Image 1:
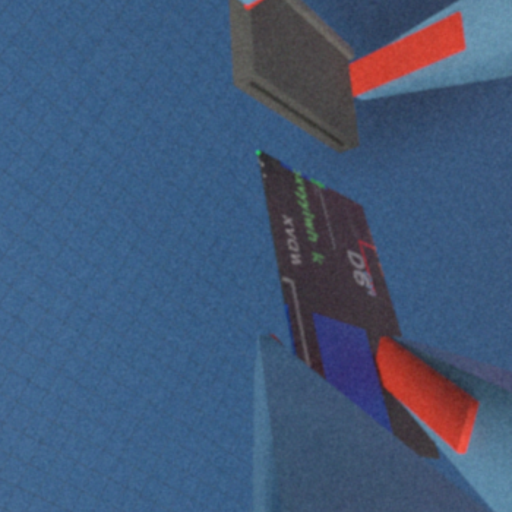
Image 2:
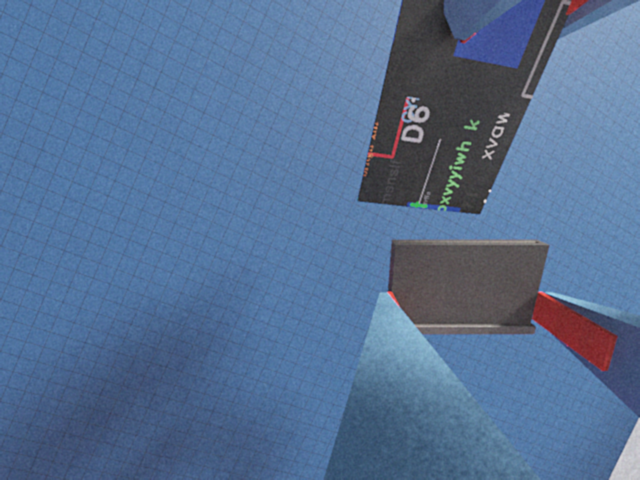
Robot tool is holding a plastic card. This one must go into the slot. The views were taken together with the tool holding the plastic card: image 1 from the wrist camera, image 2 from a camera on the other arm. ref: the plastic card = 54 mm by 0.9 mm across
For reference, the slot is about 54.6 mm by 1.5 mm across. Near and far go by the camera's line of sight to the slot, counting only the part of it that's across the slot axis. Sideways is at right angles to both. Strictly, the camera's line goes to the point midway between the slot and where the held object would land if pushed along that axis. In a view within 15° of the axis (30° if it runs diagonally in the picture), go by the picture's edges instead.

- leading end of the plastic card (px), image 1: [313, 179]
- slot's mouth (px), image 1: [303, 118]
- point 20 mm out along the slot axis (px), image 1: [309, 177]
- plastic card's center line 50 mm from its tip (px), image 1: [347, 316]
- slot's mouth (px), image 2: [468, 242]
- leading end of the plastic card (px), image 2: [420, 208]
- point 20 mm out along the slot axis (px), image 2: [476, 192]
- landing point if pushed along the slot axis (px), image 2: [417, 236]
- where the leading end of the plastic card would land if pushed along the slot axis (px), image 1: [310, 147]
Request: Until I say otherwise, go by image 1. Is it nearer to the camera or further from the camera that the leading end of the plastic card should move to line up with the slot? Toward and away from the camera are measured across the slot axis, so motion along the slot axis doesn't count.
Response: nearer
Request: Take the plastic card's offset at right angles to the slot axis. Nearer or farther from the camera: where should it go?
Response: nearer
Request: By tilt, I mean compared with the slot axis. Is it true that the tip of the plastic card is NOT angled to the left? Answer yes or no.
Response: no
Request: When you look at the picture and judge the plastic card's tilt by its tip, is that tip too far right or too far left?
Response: The tip is too far left.
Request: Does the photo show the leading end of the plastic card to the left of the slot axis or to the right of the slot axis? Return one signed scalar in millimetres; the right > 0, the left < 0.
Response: 1.2
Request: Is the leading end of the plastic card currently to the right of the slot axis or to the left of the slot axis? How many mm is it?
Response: right, 1.2 mm
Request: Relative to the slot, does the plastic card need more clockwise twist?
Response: Yes.
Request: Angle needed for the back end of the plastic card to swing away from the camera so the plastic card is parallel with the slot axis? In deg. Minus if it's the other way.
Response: 13
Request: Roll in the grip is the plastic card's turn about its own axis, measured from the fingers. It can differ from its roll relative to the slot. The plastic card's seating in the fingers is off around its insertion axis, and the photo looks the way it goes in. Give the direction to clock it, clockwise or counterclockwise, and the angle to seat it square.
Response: counterclockwise, 31°
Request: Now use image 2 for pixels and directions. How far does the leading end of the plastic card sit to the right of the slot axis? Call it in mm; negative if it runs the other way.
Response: -19.6
